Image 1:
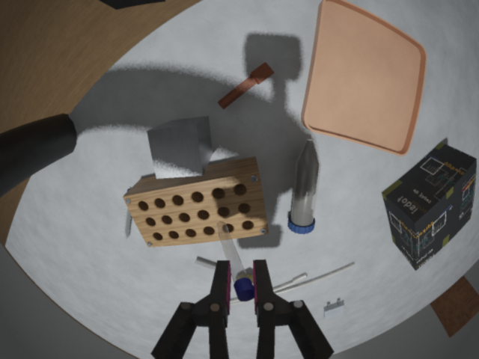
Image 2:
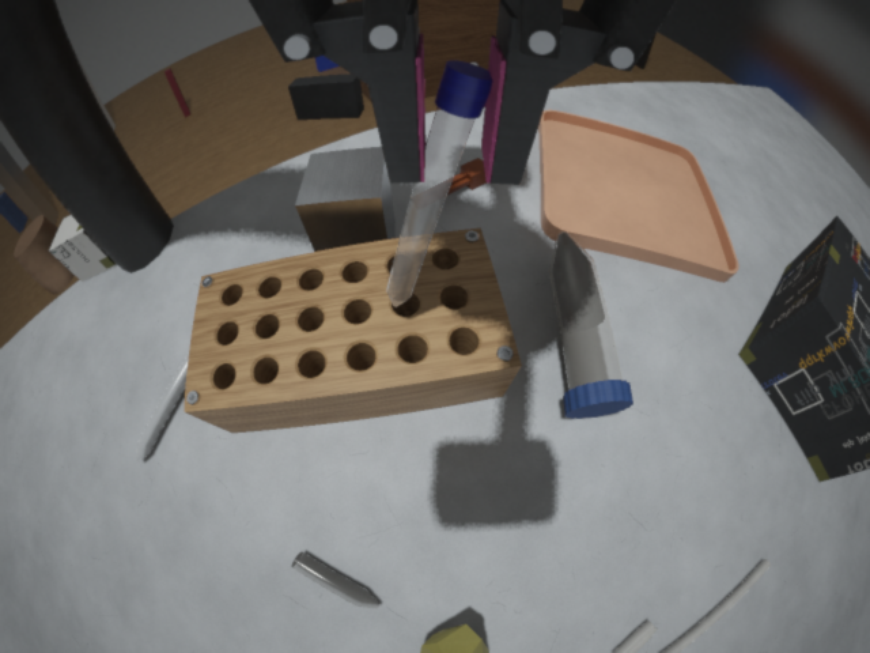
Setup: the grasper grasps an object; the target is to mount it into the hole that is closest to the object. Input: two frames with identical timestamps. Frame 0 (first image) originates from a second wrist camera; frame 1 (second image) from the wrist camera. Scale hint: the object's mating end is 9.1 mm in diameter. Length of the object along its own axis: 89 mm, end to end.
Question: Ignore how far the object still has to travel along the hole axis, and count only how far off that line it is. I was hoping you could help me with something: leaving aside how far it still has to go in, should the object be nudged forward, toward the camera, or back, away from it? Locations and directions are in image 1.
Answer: forward

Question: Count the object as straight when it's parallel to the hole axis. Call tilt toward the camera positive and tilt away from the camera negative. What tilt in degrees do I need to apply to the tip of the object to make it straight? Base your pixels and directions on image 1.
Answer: +9°

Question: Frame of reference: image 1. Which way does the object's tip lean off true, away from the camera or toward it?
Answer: Away

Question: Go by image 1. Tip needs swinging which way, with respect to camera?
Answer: Toward the camera.

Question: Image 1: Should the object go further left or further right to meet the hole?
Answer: right

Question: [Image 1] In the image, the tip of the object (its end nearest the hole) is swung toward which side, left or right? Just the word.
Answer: left

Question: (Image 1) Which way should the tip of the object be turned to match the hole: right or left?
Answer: Right

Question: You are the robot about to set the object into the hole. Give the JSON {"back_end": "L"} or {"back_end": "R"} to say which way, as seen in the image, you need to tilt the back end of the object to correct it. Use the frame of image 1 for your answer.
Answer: {"back_end": "L"}
